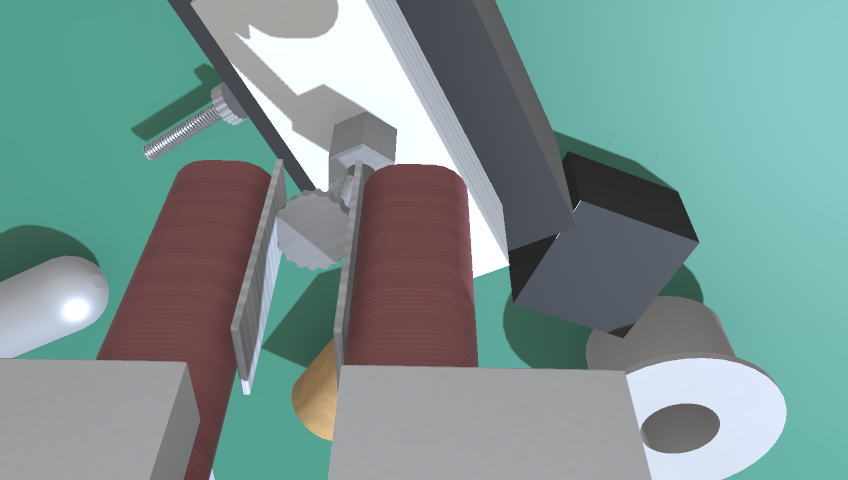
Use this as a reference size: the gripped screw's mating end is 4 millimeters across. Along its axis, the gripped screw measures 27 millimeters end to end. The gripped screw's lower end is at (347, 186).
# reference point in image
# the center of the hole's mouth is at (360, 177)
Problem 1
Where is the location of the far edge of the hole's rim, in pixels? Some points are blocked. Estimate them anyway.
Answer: (359, 190)
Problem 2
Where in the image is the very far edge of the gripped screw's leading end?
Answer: (345, 199)
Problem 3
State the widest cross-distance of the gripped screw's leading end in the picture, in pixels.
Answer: 25
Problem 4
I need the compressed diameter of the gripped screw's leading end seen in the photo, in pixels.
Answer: 24
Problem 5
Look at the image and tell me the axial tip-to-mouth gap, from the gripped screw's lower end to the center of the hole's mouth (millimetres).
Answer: 0.8
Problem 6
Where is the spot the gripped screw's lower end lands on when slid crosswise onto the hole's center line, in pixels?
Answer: (360, 180)
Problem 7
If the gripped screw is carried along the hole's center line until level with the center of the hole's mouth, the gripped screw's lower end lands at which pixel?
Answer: (348, 183)
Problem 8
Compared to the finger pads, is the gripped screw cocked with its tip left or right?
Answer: Right
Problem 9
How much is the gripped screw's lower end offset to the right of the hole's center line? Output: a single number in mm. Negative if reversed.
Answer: -1.8
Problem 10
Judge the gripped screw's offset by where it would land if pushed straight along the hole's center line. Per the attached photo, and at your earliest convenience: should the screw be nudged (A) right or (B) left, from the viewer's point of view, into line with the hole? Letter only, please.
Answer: A
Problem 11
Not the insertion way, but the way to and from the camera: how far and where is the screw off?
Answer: 1.5 mm too far from the camera
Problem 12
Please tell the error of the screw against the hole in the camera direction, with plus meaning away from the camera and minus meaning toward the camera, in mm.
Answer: +1.5 mm
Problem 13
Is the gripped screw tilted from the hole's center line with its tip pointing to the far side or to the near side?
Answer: Far side
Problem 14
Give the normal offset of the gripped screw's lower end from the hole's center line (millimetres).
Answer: 2.3
